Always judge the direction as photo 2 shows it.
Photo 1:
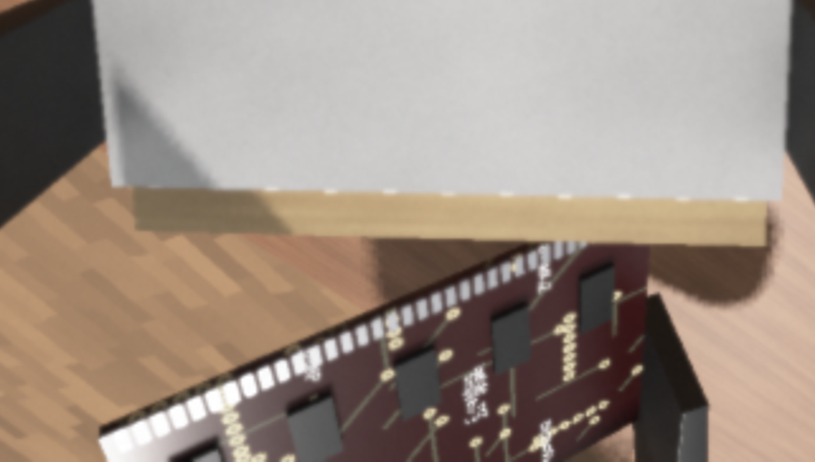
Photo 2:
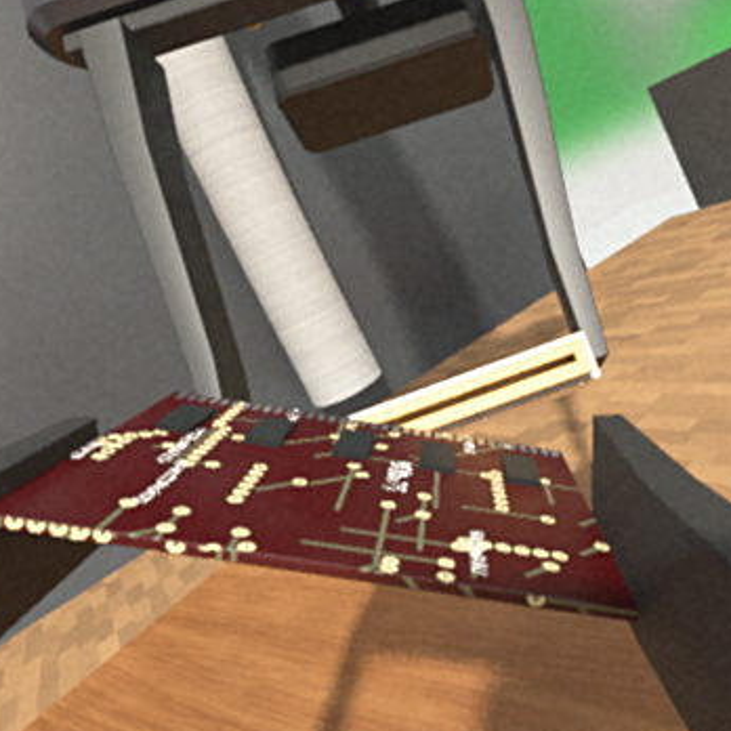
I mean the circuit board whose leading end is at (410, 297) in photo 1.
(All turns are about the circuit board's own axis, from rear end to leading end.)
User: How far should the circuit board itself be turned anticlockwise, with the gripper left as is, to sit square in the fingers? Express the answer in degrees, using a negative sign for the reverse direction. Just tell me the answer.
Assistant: 9
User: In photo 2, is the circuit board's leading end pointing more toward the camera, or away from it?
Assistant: Away
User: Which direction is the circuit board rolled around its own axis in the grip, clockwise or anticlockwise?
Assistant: Clockwise
